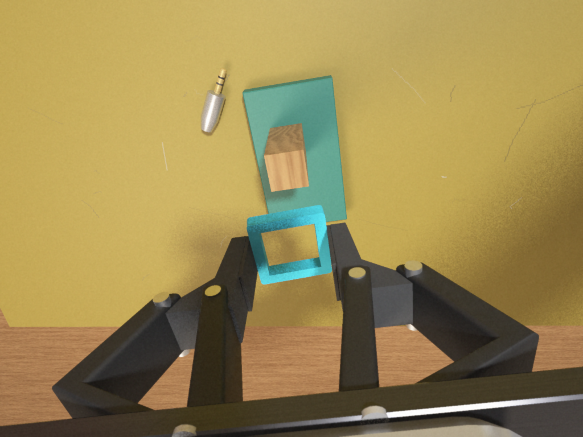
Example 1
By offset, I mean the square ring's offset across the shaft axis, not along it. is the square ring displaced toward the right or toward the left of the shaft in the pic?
toward the right
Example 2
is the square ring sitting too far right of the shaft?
yes
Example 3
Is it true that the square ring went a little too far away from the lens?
Yes
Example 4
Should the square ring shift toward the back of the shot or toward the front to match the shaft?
Toward the front
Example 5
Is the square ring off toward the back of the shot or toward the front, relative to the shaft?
Toward the back
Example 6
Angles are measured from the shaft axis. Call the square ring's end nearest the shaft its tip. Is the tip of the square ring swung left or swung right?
It's swung left.
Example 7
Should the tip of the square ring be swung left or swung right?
It should be swung right.
